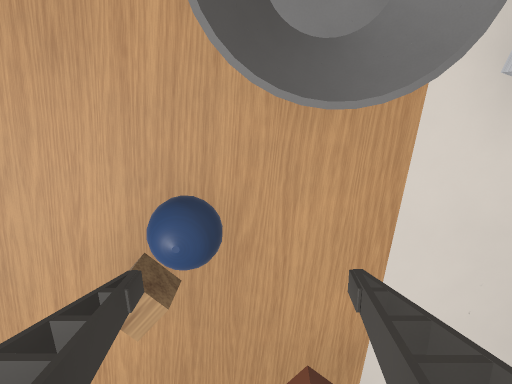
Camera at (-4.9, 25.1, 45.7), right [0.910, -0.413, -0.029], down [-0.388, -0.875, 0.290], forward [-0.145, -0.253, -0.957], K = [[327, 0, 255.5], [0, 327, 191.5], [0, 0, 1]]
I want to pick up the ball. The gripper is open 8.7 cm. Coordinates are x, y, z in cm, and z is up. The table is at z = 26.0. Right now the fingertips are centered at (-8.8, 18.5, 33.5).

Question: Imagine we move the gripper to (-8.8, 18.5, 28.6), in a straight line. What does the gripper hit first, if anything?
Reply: The ball
